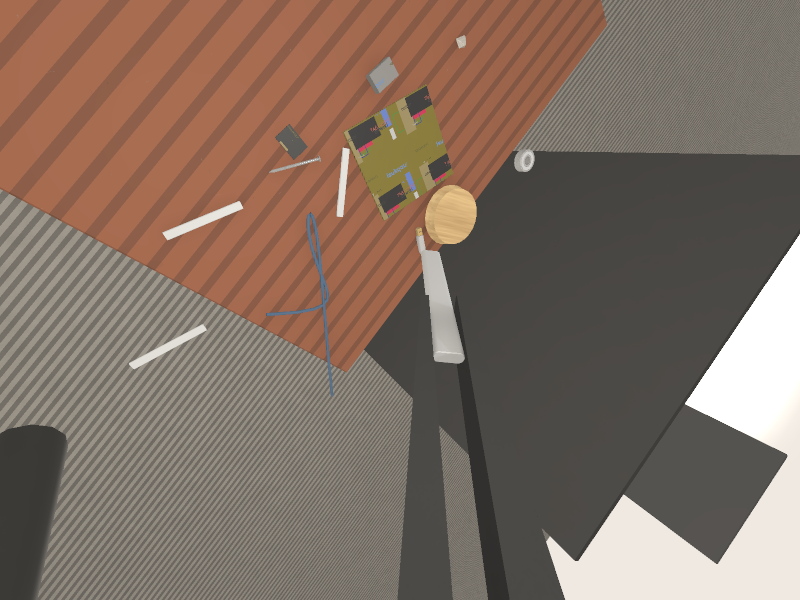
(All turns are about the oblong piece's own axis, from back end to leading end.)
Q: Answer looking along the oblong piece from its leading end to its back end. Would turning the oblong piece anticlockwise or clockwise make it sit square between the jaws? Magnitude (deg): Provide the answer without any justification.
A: 6° clockwise
